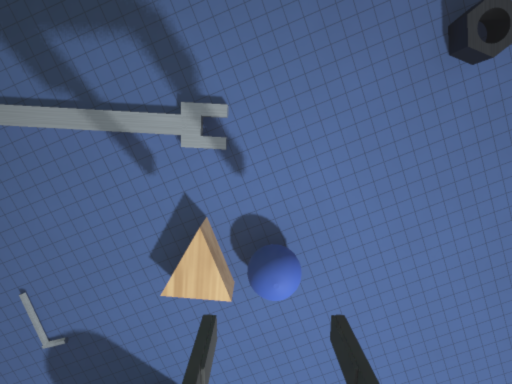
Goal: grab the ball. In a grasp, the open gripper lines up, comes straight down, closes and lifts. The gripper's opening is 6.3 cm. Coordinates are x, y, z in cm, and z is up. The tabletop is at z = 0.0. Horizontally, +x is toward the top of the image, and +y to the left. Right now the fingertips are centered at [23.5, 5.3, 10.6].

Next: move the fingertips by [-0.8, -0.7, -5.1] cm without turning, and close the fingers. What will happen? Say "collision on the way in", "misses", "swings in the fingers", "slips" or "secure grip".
misses

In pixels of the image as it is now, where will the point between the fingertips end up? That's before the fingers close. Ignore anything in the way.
[278, 289]

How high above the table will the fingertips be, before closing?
5.5 cm
